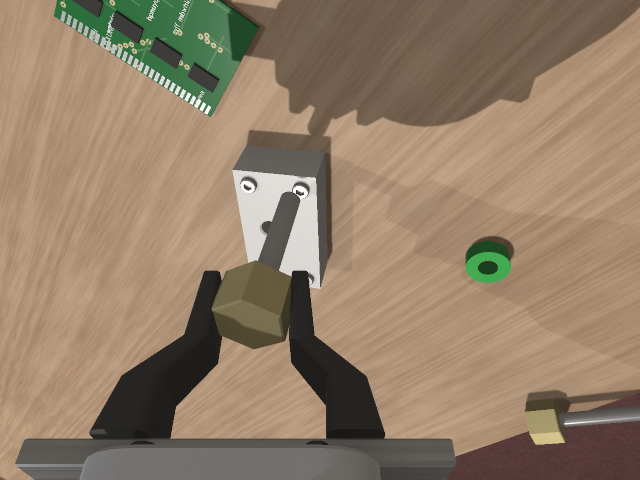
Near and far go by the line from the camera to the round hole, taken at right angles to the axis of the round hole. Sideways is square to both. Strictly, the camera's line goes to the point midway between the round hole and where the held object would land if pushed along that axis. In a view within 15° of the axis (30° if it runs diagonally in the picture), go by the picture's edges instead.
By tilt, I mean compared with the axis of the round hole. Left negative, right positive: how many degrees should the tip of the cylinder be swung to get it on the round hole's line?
2°

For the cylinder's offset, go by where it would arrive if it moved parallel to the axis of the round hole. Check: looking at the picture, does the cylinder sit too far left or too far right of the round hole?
Too far right

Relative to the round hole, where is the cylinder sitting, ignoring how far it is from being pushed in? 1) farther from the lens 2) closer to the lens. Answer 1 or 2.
2

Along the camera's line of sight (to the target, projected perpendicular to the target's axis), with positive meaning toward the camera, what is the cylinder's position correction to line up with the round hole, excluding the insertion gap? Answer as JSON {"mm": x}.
{"mm": -27}

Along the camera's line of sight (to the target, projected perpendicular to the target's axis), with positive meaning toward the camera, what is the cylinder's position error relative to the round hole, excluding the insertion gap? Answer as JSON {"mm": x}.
{"mm": 27}
